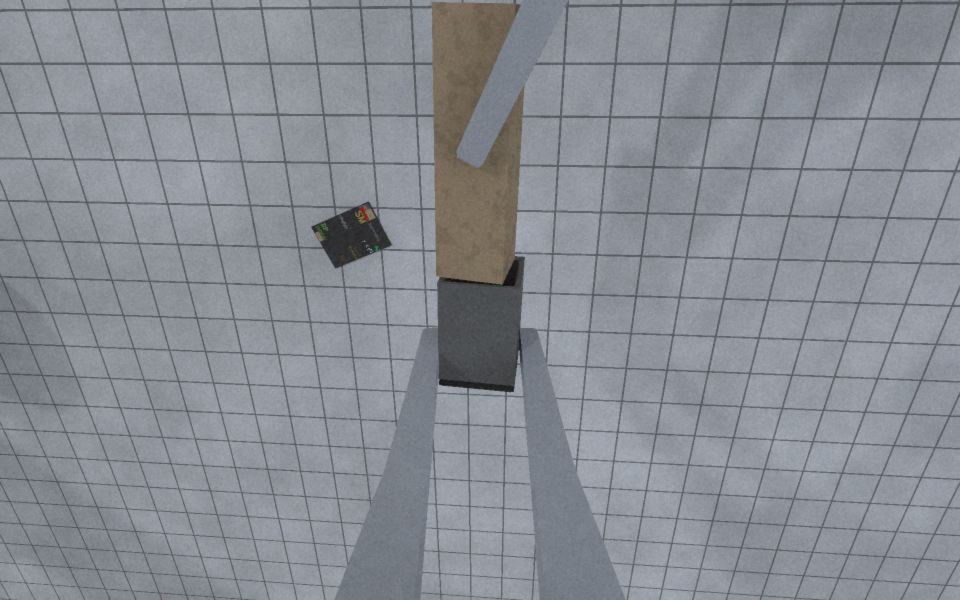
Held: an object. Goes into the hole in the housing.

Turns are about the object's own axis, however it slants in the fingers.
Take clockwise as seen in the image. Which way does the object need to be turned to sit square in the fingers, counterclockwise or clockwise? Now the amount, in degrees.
Counterclockwise, 6°

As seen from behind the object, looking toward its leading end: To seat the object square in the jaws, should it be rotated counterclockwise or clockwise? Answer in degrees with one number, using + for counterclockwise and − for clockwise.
6

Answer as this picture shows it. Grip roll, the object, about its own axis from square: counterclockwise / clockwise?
Clockwise

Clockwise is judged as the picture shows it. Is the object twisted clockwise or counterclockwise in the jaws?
Clockwise
